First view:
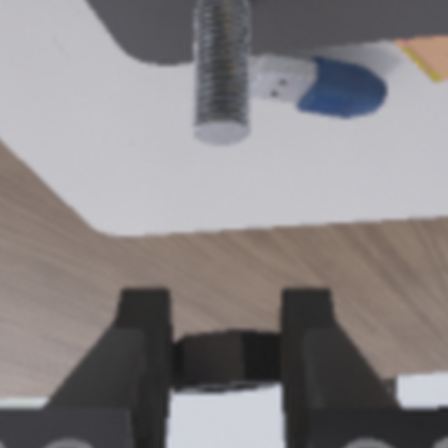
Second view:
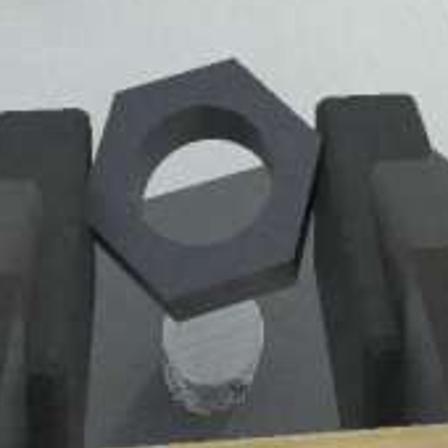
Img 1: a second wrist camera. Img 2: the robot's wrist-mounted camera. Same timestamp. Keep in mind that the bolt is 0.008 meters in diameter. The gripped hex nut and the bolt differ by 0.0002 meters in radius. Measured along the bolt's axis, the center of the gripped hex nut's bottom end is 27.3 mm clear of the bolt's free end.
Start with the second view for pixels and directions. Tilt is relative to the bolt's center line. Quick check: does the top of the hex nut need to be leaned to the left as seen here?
No.
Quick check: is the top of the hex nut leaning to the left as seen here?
Yes.
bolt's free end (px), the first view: x=220, y=134
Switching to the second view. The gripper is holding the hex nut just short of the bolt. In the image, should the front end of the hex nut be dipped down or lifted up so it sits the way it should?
up
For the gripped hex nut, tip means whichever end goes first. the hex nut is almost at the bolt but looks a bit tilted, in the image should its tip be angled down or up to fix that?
its tip should be angled up.
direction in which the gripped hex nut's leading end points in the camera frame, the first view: [-0.09, -0.96, 0.25]
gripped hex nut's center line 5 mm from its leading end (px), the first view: x=227, y=375
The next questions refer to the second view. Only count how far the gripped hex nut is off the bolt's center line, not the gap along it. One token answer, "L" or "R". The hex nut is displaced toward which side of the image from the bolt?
L
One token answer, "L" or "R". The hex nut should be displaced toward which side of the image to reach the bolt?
R
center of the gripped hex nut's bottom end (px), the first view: x=224, y=337
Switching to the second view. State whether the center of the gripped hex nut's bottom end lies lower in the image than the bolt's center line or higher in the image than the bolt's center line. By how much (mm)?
higher, 3.7 mm
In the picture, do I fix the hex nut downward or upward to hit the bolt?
Fix it downward in the picture.
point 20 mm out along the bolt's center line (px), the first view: x=219, y=275
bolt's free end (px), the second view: x=213, y=331
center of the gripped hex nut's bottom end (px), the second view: x=209, y=204
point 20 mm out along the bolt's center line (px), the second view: x=217, y=286
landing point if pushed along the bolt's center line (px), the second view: x=205, y=281
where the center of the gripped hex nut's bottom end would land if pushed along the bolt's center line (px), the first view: x=225, y=146
